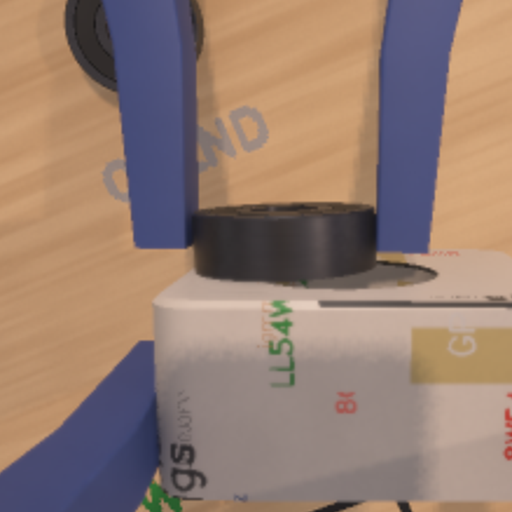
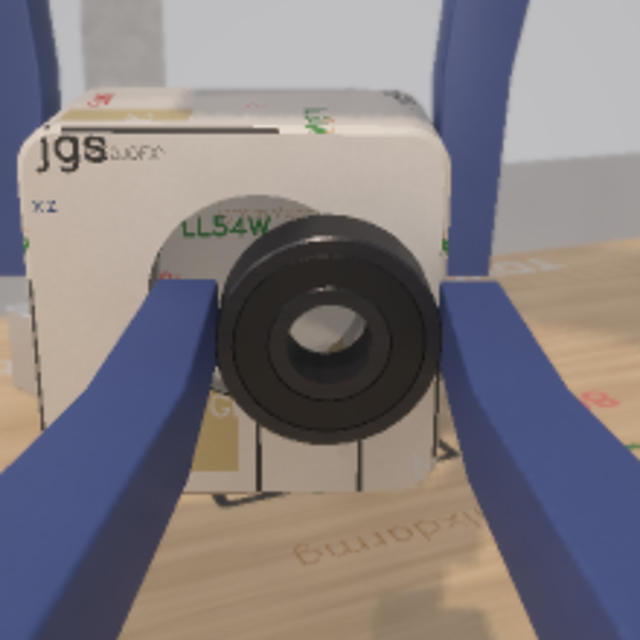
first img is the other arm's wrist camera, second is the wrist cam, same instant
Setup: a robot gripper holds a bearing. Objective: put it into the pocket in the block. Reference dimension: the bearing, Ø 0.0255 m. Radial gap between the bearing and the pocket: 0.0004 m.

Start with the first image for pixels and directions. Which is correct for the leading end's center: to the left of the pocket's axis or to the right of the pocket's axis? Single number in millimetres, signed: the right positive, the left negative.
-8.0

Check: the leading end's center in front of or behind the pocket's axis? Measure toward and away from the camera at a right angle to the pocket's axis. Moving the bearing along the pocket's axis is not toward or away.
behind

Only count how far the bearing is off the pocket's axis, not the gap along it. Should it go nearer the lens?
Yes
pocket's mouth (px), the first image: (343, 272)
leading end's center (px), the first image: (286, 266)
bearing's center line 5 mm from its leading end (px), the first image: (285, 231)
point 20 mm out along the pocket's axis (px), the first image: (343, 125)
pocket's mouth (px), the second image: (259, 301)
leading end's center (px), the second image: (326, 316)
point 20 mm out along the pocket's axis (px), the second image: (248, 379)
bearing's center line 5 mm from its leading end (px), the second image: (328, 333)
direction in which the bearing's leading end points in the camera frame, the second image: [-0.06, -0.29, 0.95]
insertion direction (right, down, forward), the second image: [-0.03, -0.29, 0.96]
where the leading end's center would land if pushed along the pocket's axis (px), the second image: (326, 314)
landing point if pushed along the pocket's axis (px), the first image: (286, 270)

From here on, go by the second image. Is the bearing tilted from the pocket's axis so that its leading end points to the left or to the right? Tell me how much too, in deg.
2° left

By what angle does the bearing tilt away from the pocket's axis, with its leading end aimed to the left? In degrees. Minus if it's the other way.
2
